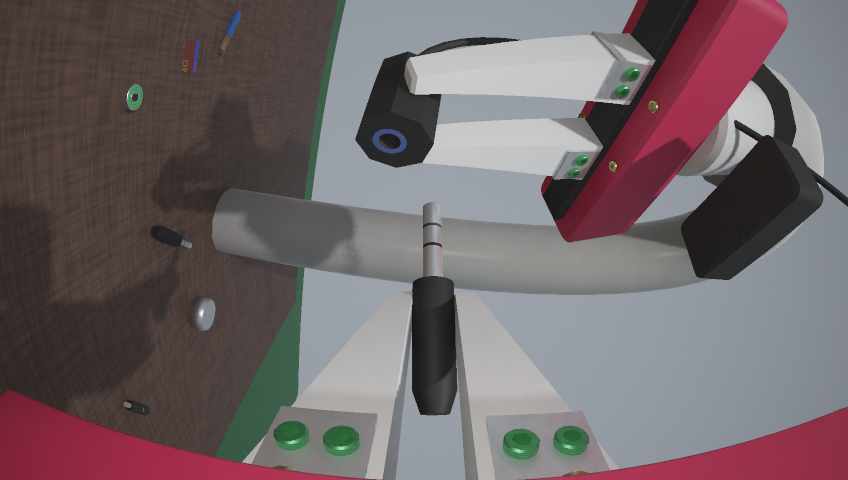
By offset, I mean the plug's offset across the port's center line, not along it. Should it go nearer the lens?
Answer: Yes
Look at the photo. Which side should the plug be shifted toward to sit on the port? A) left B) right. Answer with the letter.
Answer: A
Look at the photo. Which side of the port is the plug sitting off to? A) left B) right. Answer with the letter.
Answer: B
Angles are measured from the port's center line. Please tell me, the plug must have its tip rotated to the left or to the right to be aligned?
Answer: To the right.
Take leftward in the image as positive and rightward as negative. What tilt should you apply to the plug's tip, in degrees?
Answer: -7°
